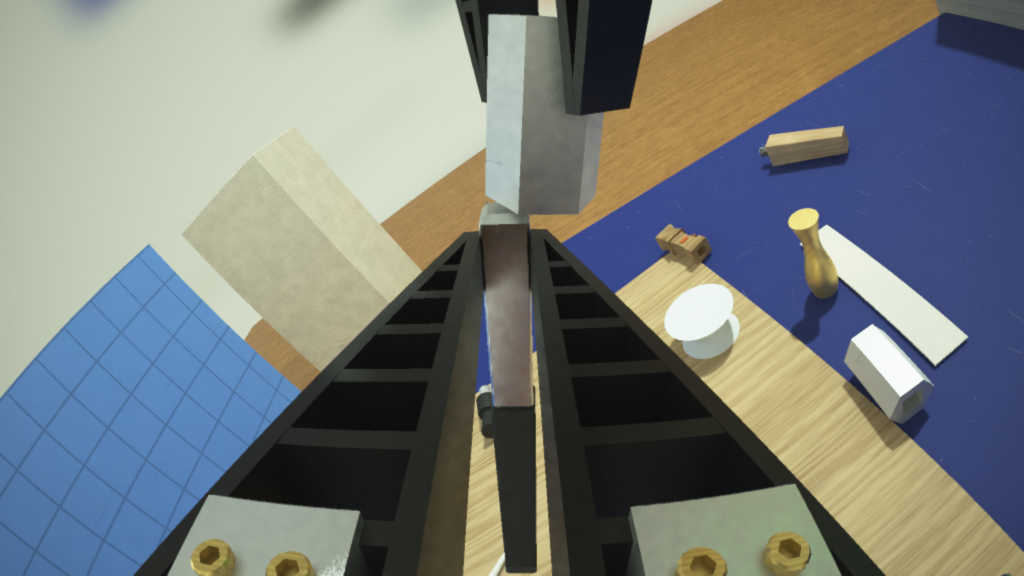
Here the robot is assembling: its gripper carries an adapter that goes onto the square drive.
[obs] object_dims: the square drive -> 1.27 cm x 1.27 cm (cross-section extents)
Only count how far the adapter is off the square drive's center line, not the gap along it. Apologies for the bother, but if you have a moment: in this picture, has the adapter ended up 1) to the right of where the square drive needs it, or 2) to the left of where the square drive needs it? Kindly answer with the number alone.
1

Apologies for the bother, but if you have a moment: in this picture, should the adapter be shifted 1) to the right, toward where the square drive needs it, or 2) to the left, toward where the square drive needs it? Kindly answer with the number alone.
2

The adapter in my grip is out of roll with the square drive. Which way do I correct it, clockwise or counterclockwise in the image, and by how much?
Counterclockwise, by 23.8°.

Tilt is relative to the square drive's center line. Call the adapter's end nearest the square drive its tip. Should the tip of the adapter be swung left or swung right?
It should be swung right.

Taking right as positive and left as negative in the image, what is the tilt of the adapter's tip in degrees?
-4.1°

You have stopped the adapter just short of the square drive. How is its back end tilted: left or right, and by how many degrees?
Right, 4.1°

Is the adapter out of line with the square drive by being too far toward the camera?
No

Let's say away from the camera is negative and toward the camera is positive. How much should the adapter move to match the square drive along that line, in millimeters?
+4.7 mm

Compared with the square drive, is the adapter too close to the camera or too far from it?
Too far

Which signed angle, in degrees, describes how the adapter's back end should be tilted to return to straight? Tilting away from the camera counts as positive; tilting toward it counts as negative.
+2.2°

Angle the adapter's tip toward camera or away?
toward
